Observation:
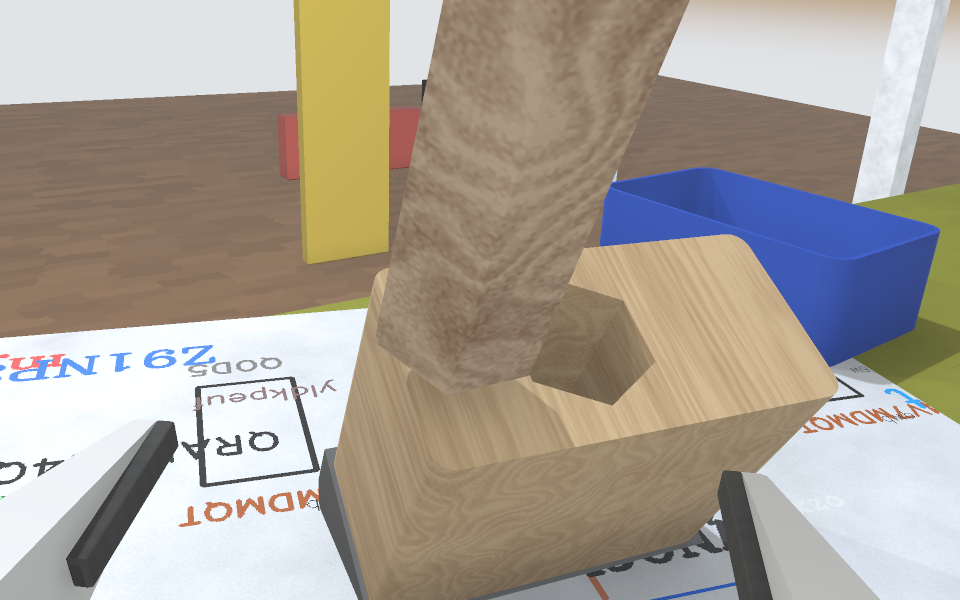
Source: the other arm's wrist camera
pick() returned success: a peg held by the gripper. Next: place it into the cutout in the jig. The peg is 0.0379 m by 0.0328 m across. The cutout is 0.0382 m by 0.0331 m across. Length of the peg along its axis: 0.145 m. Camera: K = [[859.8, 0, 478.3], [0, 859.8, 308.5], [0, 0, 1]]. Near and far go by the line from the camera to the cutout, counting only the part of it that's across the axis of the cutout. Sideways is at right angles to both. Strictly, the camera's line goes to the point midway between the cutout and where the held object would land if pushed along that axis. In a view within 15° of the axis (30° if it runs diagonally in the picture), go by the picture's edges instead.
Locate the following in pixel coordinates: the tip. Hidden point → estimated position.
[456, 328]
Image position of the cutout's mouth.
[580, 338]
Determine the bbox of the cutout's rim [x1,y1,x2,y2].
[507, 281, 651, 402]
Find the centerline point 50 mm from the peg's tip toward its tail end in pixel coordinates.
[513, 143]
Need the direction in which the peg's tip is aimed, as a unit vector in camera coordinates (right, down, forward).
[-0.22, 0.66, 0.72]
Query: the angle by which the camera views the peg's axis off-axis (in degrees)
42°
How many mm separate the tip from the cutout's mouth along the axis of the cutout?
11.0 mm
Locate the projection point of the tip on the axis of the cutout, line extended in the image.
[595, 310]
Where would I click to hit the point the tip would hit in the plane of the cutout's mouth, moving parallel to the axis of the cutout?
[445, 358]
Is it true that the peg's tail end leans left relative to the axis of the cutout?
Yes
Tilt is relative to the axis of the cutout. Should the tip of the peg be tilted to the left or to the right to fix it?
The tip should be tilted to the left.
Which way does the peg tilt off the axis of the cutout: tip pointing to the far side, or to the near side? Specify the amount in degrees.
Near side, 2°
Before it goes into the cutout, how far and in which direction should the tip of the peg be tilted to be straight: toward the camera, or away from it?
2° away from the camera
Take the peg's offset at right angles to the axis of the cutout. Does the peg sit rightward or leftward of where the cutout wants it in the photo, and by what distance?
Leftward, 26.4 mm
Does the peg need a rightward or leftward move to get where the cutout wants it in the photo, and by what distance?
Rightward, 26.4 mm
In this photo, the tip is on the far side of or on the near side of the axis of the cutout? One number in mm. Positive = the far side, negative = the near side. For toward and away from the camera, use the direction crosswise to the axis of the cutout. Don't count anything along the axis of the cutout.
-22.2
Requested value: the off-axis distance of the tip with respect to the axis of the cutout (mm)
34.5 mm
